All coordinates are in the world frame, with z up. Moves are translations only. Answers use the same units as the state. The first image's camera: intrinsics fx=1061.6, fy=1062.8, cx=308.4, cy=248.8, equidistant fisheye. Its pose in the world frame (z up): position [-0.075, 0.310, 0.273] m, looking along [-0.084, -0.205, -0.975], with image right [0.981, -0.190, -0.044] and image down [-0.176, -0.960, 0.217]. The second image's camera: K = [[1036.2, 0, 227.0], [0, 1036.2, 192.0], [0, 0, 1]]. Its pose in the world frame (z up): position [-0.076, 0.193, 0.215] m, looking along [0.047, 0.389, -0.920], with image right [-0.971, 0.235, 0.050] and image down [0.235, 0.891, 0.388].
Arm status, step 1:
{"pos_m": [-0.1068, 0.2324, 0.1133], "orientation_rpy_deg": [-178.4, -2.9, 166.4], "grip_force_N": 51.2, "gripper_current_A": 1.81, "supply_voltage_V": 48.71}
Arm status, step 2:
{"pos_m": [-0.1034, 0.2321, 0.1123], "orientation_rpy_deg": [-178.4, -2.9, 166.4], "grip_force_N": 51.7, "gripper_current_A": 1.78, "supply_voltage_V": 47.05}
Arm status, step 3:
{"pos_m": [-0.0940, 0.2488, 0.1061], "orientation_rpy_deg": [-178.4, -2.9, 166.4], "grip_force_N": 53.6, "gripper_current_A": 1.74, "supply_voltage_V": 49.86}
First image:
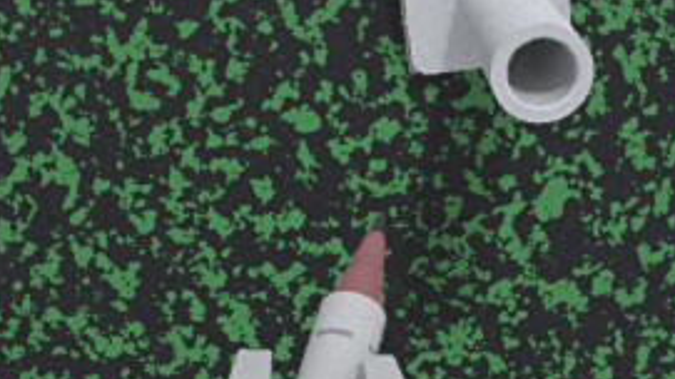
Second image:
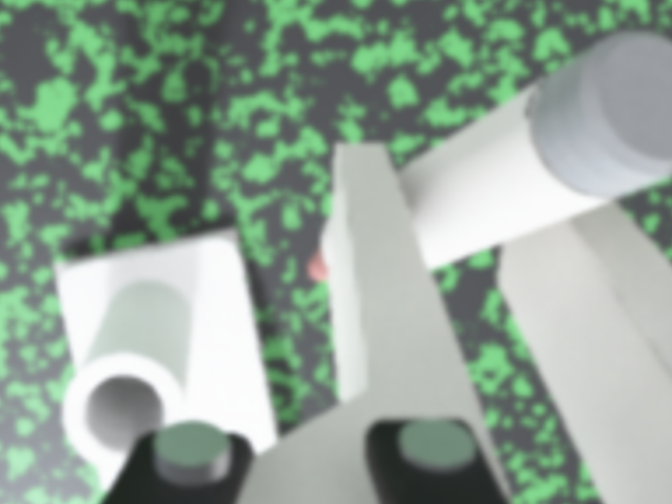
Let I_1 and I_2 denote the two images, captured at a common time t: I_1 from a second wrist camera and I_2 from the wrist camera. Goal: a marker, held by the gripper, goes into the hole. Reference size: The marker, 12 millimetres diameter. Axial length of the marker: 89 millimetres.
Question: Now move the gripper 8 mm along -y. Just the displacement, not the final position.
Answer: [0.0000, -0.0080, 0.0000]

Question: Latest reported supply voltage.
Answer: 49.86 V

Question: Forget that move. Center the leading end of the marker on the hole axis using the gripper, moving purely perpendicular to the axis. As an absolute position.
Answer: [-0.0579, 0.2671, 0.1114]
